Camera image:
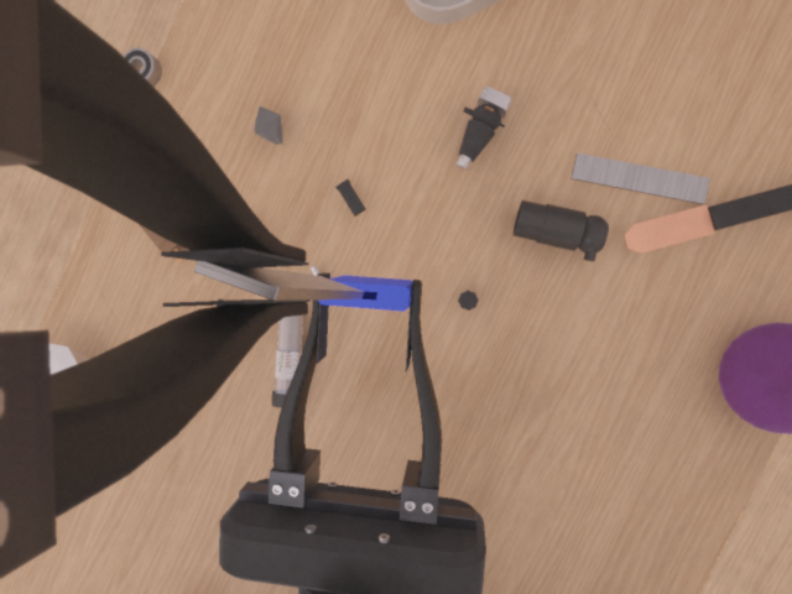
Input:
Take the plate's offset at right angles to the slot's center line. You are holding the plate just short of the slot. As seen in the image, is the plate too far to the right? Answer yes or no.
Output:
No
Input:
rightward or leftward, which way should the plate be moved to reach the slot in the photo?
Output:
rightward
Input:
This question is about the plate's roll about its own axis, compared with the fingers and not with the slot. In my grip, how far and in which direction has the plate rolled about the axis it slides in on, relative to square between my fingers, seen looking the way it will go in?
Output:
21° clockwise
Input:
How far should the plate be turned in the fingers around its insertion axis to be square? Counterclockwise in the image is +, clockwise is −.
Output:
21°
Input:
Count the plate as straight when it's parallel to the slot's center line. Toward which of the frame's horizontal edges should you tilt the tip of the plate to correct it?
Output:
Toward the top edge
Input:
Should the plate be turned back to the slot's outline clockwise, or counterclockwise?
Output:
counterclockwise
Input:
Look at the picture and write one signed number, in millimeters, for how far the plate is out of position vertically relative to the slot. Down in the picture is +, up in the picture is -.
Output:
-5 mm
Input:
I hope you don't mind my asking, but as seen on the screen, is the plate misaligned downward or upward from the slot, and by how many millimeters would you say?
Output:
Upward, 5 mm
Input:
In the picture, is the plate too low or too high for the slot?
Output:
It's too high in the picture.
